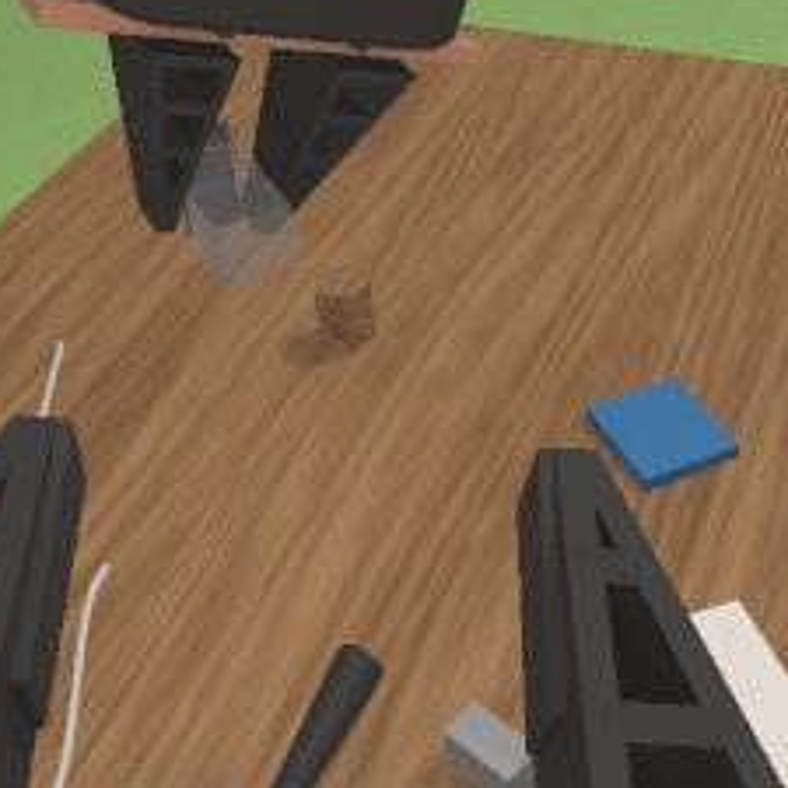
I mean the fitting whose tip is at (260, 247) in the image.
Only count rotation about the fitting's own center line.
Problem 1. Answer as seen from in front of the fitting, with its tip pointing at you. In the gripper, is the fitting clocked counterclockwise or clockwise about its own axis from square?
Counterclockwise
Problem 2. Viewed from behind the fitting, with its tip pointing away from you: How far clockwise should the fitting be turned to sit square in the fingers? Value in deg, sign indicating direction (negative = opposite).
-23
